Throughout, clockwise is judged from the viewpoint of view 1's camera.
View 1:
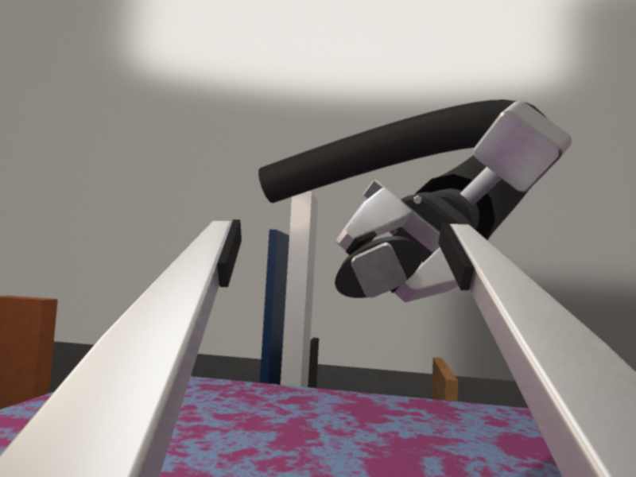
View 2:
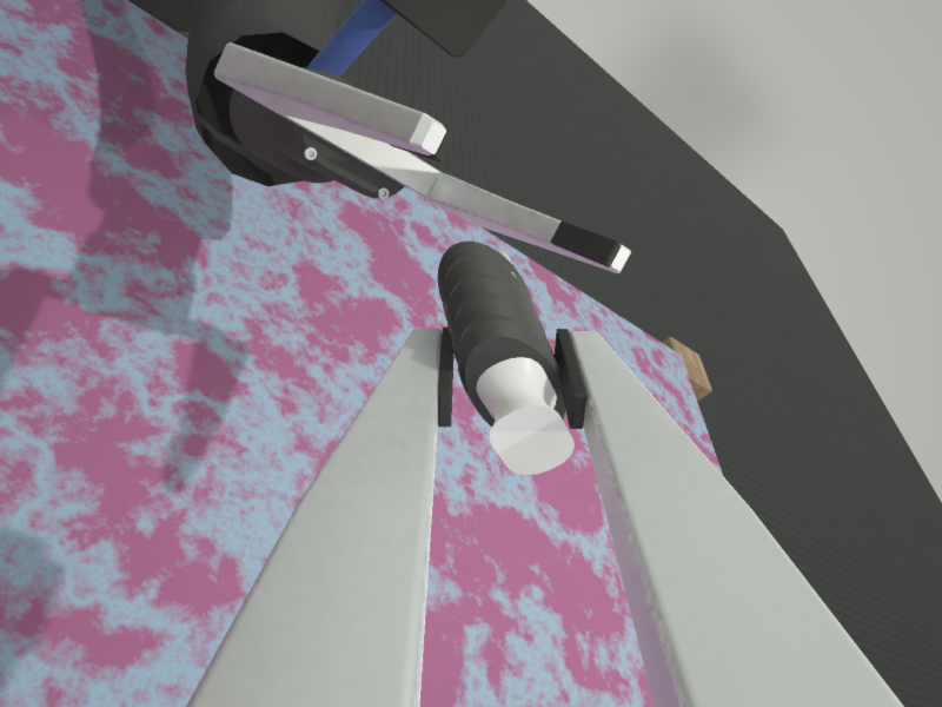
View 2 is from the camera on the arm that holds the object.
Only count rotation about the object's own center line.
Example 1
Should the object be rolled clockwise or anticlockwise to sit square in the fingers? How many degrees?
Anticlockwise, 25 deg
